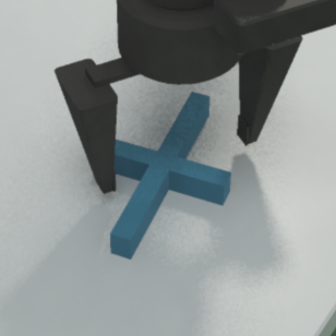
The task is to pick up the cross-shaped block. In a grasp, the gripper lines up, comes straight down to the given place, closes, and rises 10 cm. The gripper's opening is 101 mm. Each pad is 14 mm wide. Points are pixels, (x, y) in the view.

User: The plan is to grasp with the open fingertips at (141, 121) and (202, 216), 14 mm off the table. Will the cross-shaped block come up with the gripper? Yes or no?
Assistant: Yes
